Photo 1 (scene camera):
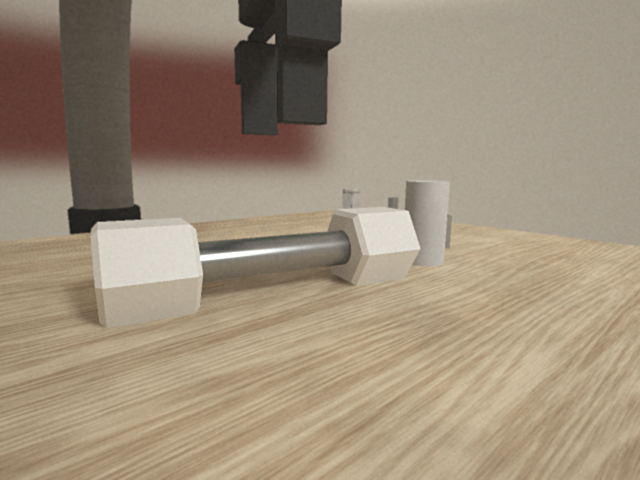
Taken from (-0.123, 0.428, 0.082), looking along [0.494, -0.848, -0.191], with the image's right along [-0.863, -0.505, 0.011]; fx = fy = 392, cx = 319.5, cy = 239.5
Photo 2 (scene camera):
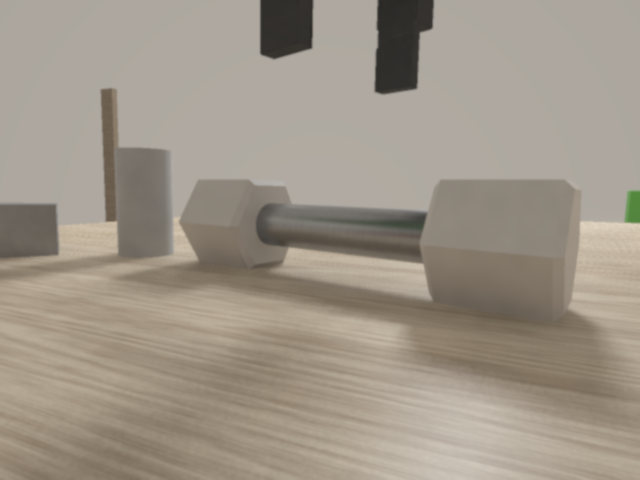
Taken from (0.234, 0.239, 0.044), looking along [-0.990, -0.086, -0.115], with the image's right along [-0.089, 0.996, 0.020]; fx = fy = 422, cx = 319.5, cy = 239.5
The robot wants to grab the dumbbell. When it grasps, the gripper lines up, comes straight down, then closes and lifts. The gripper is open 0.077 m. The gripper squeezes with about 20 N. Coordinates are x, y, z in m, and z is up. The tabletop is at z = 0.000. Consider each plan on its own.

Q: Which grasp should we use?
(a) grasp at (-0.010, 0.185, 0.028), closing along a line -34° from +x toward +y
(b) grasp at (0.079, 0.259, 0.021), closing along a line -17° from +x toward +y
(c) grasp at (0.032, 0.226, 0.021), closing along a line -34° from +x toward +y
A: (c)
